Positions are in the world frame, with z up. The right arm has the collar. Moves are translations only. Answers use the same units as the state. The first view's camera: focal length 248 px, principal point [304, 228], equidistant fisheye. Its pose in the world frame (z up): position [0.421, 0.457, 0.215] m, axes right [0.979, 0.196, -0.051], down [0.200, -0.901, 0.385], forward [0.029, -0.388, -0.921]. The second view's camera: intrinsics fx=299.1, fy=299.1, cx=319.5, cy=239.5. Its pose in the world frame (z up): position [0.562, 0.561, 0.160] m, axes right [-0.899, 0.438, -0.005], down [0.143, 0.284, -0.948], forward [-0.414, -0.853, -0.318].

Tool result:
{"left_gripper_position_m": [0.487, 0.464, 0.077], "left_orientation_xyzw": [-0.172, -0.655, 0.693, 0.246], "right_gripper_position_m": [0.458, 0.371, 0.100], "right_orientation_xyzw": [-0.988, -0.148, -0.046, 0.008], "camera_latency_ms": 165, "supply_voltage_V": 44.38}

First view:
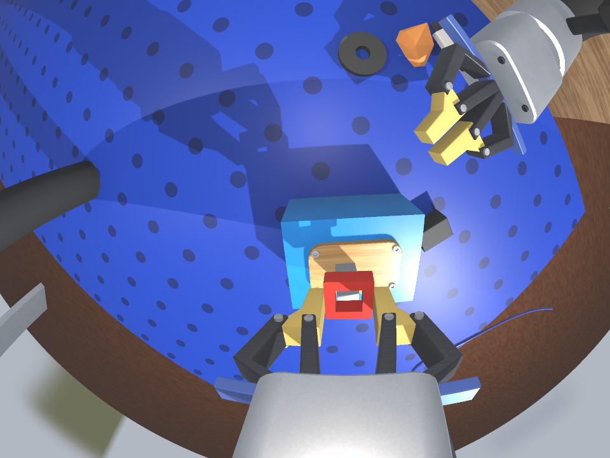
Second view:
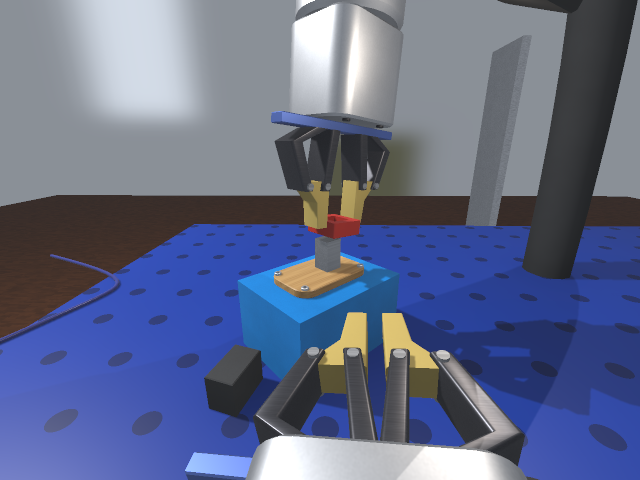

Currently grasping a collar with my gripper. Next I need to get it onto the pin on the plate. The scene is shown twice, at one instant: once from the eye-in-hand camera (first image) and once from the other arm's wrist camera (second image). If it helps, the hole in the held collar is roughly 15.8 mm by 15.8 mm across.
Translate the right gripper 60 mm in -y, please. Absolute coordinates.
[0.458, 0.311, 0.100]

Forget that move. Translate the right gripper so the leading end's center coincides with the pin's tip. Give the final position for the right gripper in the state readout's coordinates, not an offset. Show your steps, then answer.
Now at [0.458, 0.371, 0.100]
Move by [0.002, -0.005, -0.006]
x: 0.458 + 0.002 = 0.460
y: 0.371 - 0.005 = 0.366
z: 0.100 - 0.006 = 0.094
Answer: [0.460, 0.366, 0.094]
